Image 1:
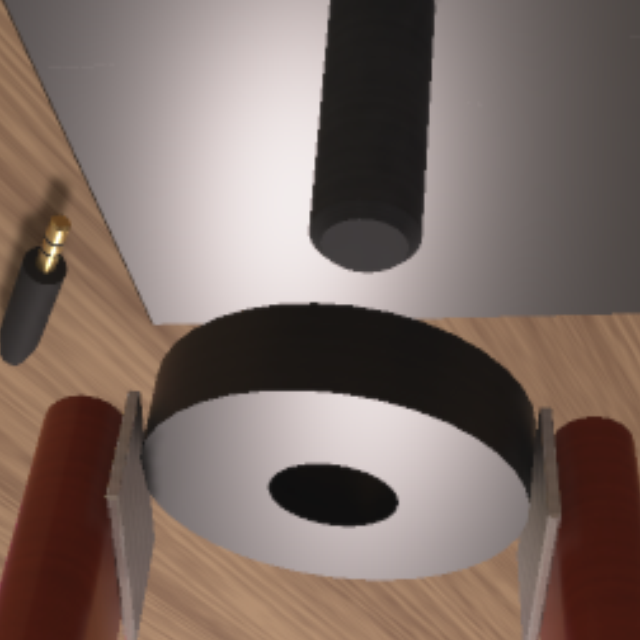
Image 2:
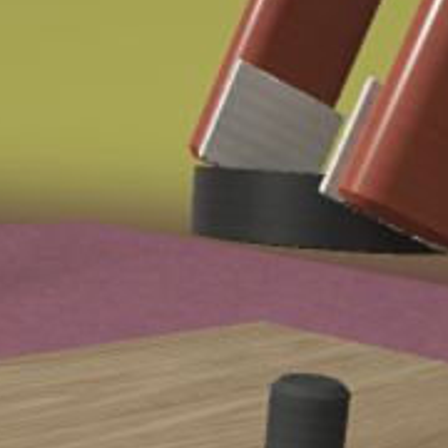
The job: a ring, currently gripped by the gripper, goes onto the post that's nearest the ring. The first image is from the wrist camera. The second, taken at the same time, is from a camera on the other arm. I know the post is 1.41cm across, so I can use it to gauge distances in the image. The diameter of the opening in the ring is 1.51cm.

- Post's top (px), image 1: [364, 246]
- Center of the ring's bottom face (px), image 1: [345, 414]
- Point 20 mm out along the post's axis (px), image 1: [354, 386]
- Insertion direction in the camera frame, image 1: [0.07, -0.92, 0.39]
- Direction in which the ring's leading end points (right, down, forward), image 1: [0.13, -0.91, 0.40]
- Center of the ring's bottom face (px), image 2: [322, 242]
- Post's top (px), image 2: [311, 380]
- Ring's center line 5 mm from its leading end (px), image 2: [325, 211]
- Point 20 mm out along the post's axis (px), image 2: [323, 264]
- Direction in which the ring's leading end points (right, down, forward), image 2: [-0.07, 0.96, 0.28]
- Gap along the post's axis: 23.6 mm
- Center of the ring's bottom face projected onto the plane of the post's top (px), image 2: [307, 379]
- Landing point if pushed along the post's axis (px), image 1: [358, 247]
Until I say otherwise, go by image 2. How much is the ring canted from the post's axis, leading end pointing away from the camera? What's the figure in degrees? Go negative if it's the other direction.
-4
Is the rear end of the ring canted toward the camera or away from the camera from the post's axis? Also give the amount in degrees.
Away, 4 degrees
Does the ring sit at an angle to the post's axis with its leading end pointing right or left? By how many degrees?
Right, 1 degree
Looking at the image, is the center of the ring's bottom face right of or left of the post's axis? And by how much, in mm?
Left, 0.7 mm
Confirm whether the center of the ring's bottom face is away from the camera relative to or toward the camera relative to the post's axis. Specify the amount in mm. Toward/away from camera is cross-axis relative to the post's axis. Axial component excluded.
Away, 0.5 mm
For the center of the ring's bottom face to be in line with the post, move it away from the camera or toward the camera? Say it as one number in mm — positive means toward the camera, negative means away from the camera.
0.5
